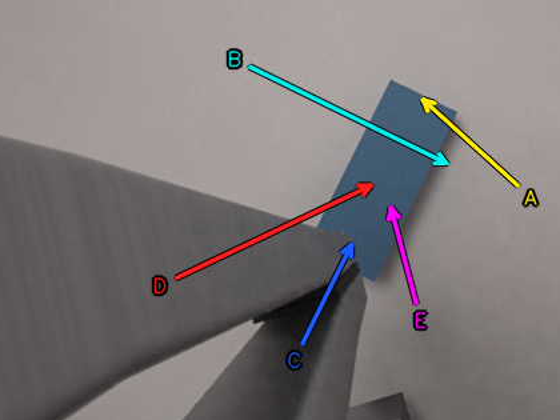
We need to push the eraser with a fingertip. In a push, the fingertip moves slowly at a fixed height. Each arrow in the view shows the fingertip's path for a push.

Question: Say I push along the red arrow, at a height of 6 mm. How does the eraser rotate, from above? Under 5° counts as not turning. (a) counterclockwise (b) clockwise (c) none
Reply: a
